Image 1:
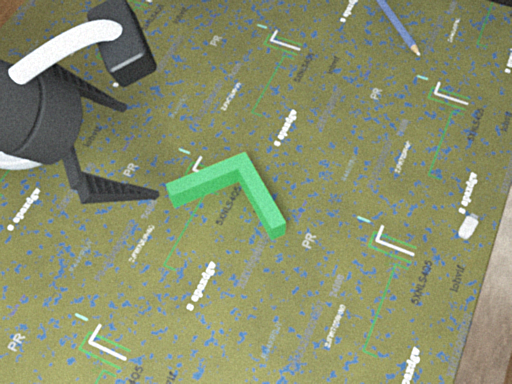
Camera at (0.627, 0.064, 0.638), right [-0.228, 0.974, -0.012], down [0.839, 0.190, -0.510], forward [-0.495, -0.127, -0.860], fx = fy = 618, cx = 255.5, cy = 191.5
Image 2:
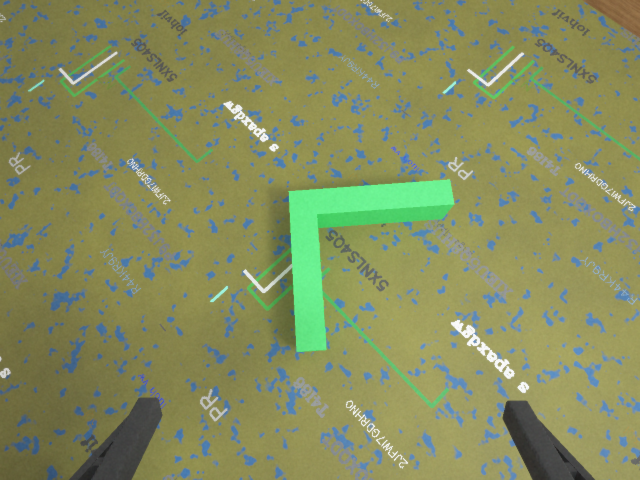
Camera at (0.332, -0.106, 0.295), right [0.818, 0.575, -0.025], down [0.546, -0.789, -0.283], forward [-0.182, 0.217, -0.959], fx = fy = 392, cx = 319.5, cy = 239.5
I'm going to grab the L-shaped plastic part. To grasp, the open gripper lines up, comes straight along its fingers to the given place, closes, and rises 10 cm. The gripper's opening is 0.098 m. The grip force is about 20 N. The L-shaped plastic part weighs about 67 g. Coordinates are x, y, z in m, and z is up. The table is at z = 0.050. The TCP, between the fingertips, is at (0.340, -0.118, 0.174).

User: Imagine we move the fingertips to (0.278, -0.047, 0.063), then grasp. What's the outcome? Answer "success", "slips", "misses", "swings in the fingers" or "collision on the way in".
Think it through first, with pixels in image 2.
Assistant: Open fingertips: (235, 223) and (392, 223)
Their height above the table: 0.013 m
Way in: clear.
The fingers overlap it by 0.020 m from their tips.
Width at the pads: 0.025 m
Once gripped, the pads press on it head-on.
Weight: about 67 g
Center of mass: (342, 239)
The pads can hold that.
Answer: success
